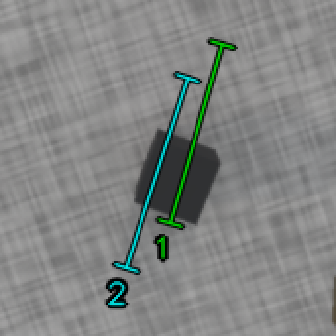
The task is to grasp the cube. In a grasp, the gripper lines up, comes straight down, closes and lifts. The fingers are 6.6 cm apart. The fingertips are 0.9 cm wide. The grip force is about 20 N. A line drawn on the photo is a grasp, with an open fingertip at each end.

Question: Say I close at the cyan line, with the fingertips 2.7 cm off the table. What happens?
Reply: The fingers miss it, and close on air.
